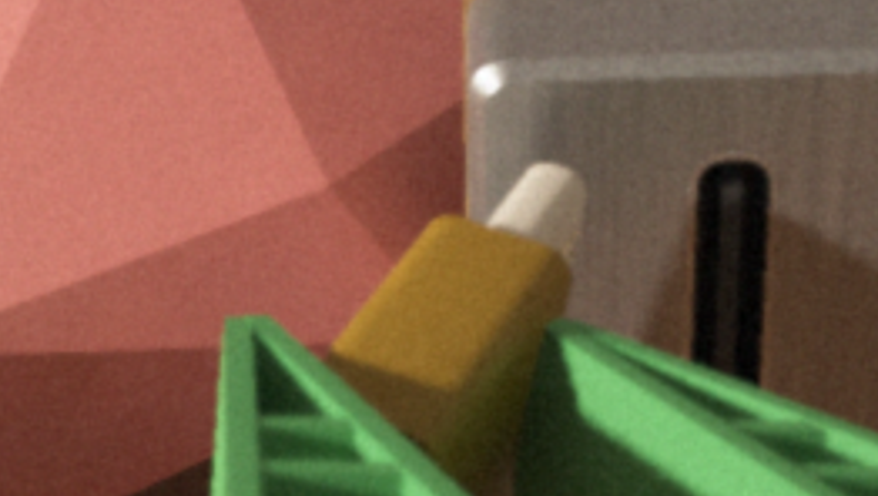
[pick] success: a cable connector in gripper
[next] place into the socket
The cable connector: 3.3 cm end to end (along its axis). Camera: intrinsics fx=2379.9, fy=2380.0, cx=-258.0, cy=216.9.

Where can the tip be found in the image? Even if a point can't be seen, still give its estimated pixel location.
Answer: [532, 296]
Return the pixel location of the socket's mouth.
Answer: [728, 298]
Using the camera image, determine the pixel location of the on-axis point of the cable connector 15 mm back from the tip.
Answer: [454, 405]
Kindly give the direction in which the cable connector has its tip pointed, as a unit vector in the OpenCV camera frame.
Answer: [0.57, -0.46, 0.68]
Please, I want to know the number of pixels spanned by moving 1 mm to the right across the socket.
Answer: 15.0
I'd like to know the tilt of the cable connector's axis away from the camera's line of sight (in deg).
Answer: 36°
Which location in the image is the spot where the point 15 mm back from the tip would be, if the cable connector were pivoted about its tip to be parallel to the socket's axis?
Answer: [537, 414]
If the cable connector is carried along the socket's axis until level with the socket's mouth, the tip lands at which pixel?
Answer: [531, 253]
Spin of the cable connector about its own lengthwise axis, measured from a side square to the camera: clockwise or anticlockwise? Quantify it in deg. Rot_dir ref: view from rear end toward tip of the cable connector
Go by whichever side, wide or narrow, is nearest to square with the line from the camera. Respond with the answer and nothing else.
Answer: Anticlockwise, 19°
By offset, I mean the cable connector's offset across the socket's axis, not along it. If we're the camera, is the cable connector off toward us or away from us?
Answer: toward us
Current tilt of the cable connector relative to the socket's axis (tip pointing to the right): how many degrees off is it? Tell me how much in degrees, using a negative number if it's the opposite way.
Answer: +20
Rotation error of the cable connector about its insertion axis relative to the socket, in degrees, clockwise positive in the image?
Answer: +10
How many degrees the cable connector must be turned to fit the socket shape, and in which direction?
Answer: 10° counterclockwise
